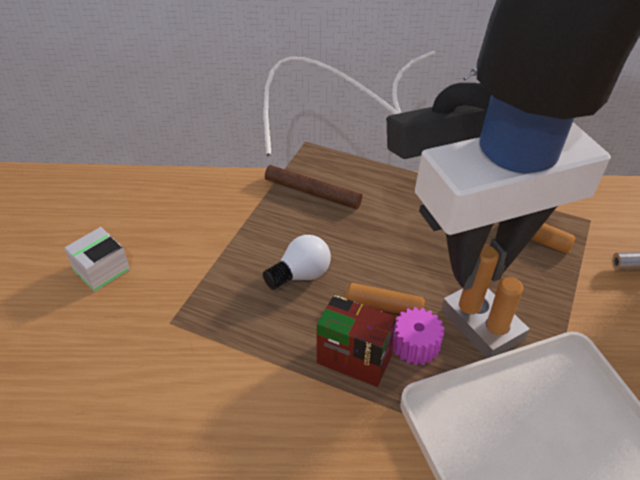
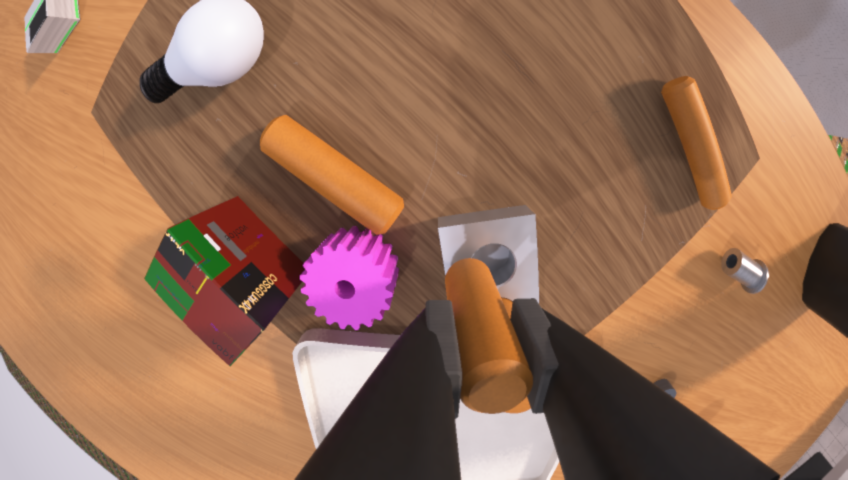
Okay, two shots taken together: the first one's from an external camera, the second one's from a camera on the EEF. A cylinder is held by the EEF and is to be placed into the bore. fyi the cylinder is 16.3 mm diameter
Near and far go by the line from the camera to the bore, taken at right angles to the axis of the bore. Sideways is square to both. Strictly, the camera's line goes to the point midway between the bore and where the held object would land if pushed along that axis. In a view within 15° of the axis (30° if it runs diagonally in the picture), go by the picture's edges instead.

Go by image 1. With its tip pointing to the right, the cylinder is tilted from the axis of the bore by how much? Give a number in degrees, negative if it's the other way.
-2
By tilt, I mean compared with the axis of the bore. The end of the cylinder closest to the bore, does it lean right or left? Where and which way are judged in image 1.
It leans left.
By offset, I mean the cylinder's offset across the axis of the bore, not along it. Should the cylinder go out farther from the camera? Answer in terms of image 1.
Yes
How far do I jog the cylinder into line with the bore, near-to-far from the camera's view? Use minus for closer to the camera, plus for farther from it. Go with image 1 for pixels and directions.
+8 mm
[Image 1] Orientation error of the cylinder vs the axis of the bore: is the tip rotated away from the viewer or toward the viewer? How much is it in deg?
toward, 2°
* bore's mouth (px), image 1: [477, 304]
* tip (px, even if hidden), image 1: [469, 307]
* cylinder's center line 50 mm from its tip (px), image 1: [484, 260]
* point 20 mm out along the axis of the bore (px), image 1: [482, 286]
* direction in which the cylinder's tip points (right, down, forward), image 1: [-0.04, 0.71, 0.71]
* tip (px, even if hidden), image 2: [467, 277]
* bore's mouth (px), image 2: [493, 266]
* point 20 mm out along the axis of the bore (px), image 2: [502, 292]
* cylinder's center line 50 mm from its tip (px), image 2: [491, 370]
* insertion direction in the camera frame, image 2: [0.04, -0.33, 0.94]
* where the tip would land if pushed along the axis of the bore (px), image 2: [466, 272]
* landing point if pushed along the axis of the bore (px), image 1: [468, 310]
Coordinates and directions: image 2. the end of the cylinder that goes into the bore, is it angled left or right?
left
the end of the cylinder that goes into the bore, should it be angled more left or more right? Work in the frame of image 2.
right
